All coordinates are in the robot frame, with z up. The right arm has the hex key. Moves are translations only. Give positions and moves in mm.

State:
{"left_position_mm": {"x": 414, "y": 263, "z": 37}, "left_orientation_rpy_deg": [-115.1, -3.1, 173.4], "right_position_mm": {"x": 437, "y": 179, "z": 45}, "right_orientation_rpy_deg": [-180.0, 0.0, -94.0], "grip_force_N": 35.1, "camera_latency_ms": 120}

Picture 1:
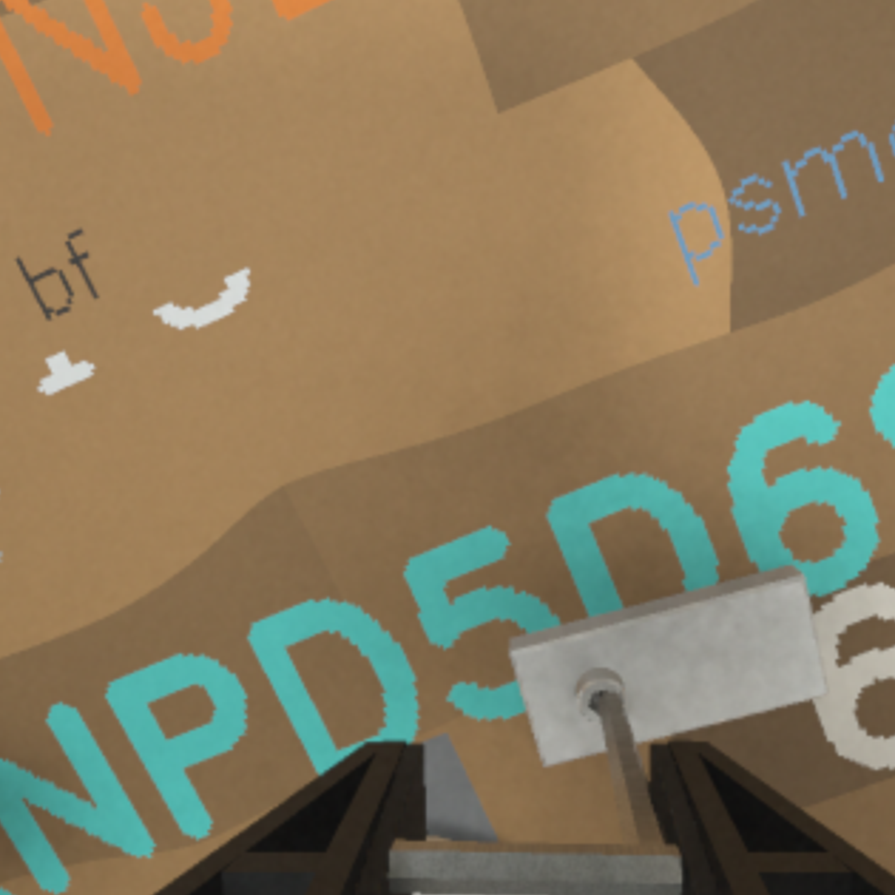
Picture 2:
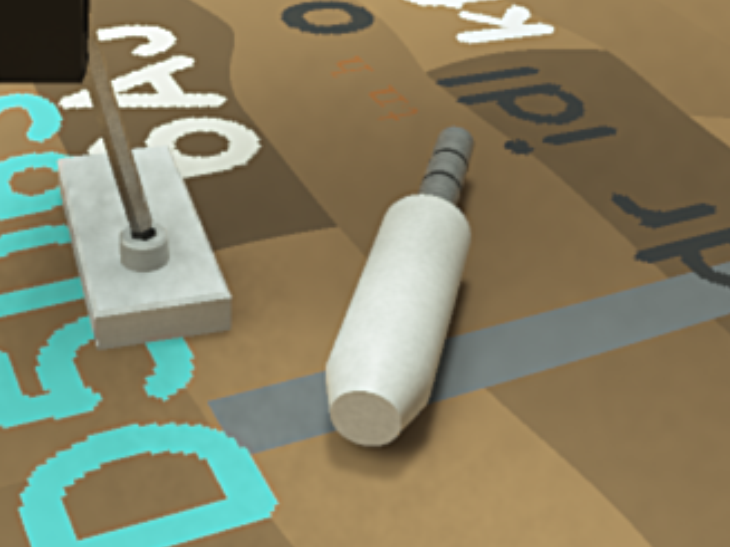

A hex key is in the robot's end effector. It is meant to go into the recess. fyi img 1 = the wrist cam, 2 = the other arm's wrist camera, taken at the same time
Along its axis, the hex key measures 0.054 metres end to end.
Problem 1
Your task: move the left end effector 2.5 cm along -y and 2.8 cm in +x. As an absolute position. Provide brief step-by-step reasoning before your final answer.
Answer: Now at {"x": 414, "y": 263, "z": 37}
Move by {"x": 28, "y": -25, "z": 0}
x: 414 + 28 = 442
y: 263 - 25 = 238
z: 37 + 0 = 37
=> {"x": 442, "y": 238, "z": 37}

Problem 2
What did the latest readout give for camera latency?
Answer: 120 ms

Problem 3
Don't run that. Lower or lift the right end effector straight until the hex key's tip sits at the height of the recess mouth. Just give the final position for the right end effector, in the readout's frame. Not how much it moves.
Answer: {"x": 437, "y": 179, "z": 45}
